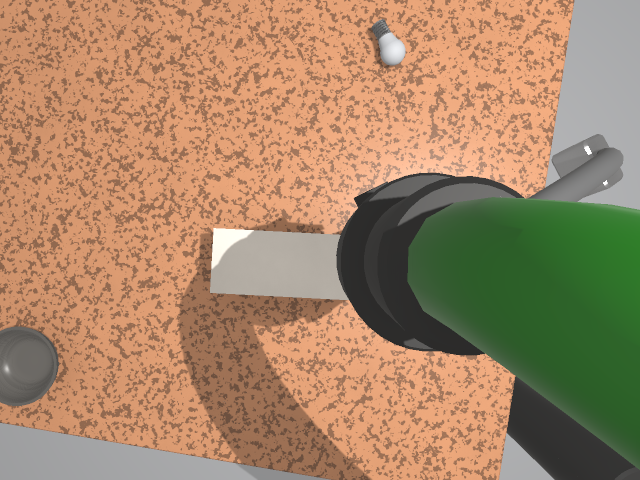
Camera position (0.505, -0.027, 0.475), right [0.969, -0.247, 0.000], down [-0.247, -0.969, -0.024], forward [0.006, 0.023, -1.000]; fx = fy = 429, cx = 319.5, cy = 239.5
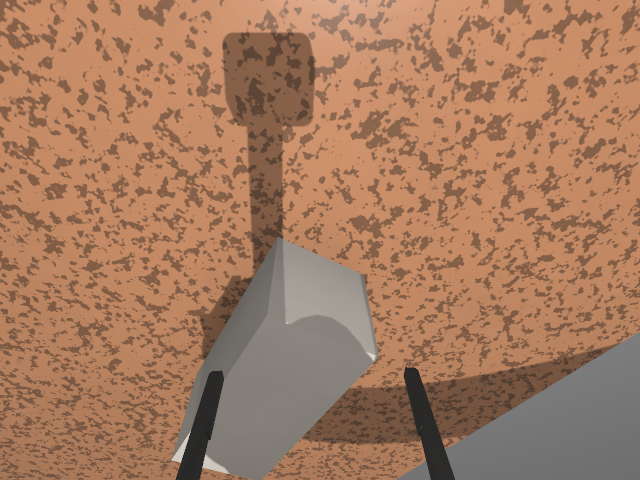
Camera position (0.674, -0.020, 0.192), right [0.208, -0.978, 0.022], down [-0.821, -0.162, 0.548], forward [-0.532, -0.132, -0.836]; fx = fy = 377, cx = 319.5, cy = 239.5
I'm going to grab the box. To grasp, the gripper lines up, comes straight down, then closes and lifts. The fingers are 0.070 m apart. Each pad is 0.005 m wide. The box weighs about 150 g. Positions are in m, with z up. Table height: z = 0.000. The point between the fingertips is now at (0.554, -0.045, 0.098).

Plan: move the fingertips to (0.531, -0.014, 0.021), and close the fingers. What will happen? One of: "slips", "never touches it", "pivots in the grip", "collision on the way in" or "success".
collision on the way in

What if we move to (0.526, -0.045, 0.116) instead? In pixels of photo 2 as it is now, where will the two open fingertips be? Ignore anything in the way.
(209, 460) and (390, 456)

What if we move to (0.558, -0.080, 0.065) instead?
(312, 317) and (462, 314)
